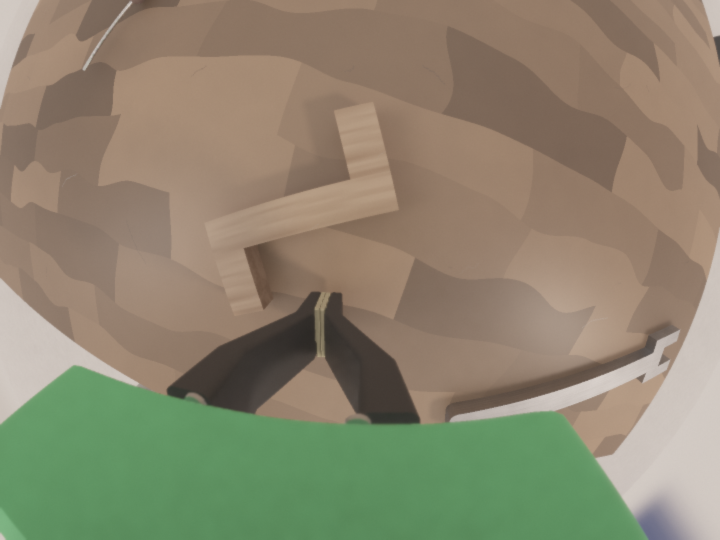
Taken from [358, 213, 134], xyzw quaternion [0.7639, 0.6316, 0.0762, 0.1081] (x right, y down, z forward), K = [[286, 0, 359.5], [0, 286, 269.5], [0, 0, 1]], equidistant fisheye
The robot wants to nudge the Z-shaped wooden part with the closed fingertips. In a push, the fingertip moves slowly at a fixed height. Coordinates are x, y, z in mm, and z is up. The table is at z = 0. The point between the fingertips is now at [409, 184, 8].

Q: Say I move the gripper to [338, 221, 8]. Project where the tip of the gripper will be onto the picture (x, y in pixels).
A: [375, 148]

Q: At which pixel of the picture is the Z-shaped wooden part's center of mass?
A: [297, 213]

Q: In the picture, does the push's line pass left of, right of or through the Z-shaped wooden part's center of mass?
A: Right of it

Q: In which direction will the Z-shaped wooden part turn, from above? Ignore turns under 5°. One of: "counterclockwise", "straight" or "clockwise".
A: counterclockwise
